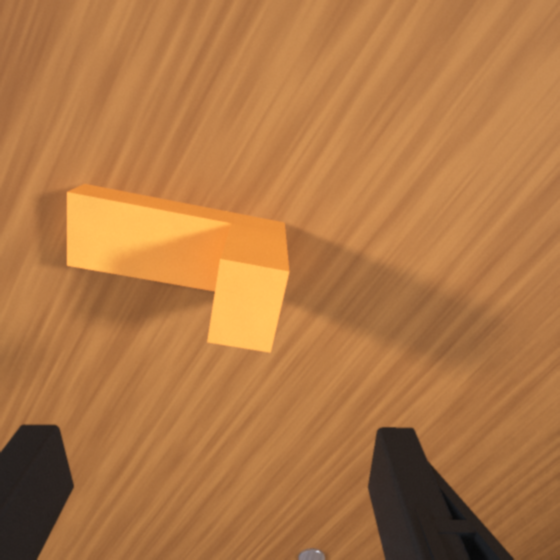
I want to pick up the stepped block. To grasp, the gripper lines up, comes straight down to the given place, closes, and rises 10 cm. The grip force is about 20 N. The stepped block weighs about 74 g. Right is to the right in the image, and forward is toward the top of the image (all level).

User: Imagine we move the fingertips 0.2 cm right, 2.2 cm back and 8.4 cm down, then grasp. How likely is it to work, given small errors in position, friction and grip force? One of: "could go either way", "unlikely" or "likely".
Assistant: unlikely

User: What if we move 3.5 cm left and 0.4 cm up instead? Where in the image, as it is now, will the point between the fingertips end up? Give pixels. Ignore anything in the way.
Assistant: [52, 475]

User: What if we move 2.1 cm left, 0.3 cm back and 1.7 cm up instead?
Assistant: [99, 545]
